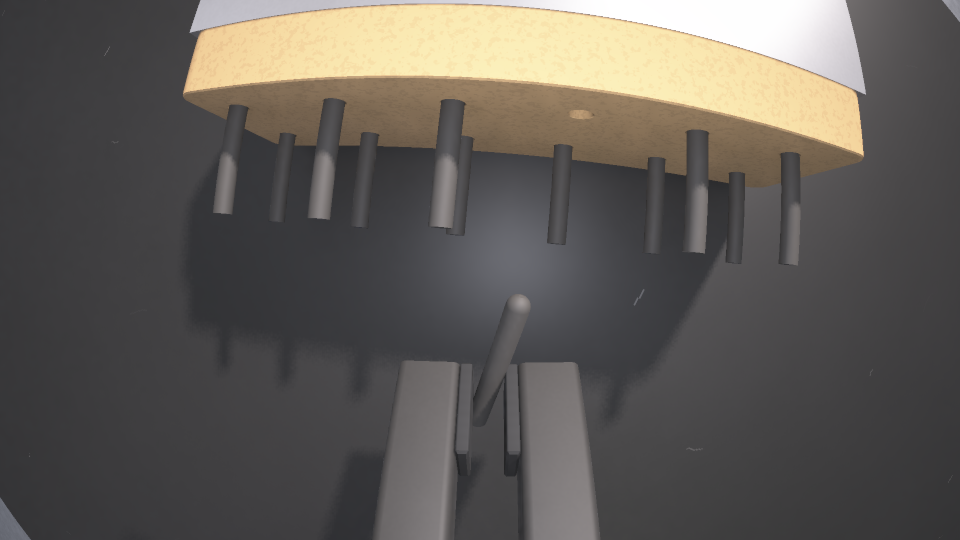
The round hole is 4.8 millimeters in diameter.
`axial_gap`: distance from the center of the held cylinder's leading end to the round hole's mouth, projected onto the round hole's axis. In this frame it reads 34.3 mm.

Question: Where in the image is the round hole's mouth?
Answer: [580, 114]
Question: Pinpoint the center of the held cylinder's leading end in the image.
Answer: [521, 296]
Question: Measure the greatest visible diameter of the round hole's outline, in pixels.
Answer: 26
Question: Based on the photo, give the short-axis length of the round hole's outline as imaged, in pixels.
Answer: 9
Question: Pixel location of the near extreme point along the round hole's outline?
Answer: [581, 110]
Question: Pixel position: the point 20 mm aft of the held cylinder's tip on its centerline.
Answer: [492, 376]
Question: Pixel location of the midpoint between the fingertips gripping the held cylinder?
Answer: [488, 379]
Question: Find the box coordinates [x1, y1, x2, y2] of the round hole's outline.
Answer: [568, 110, 593, 119]
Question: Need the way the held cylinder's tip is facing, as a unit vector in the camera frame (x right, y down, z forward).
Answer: [0.23, -0.83, -0.50]
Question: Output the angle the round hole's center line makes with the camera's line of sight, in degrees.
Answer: 70
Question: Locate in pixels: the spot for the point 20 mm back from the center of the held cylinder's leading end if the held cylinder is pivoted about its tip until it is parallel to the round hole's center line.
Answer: [509, 406]
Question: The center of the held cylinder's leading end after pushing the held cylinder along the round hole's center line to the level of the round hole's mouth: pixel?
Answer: [537, 104]
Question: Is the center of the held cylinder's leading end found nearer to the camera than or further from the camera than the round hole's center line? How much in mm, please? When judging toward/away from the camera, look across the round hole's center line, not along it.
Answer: 4 mm nearer
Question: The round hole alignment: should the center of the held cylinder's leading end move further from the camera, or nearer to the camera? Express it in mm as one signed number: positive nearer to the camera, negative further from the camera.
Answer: -4
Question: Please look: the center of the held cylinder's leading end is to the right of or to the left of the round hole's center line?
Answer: left
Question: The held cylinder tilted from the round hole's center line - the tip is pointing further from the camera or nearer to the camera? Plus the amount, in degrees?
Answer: 27° nearer
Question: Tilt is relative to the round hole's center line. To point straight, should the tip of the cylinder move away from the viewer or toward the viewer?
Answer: away
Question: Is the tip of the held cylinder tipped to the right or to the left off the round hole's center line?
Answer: right
